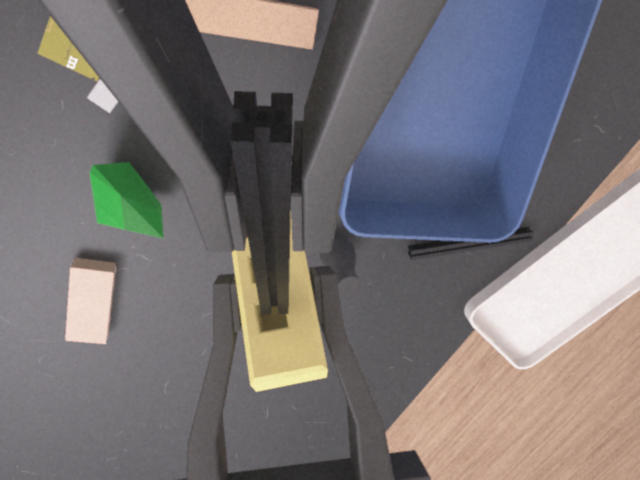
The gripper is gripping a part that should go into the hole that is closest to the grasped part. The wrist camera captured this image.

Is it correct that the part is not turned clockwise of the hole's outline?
No

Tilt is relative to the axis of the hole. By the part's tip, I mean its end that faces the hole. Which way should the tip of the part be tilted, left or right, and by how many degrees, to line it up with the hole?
Right, 3 degrees

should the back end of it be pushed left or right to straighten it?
left

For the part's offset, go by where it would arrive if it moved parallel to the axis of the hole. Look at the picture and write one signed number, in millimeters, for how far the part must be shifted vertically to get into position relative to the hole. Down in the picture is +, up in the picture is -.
+4.8 mm

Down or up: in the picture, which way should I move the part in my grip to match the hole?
down

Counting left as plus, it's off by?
-1.2 mm
